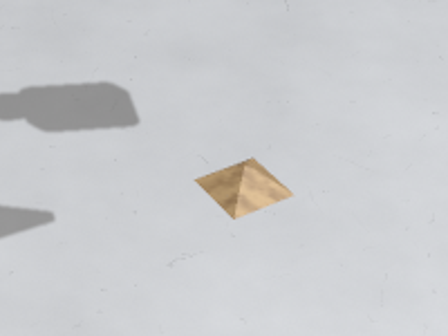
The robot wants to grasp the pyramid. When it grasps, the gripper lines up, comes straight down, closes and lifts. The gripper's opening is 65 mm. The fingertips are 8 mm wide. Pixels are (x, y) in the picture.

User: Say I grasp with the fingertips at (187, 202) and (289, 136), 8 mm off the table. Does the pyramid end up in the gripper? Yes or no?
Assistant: No
